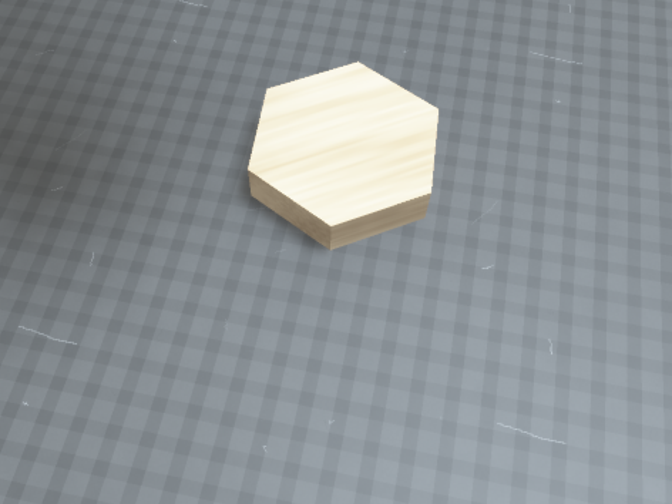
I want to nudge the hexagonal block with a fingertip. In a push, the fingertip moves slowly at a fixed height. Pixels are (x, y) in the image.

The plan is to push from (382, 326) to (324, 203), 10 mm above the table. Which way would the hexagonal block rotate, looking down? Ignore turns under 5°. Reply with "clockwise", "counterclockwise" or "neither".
clockwise

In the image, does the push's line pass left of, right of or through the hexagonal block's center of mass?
Left of it

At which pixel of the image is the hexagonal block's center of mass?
(344, 152)

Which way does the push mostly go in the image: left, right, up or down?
up
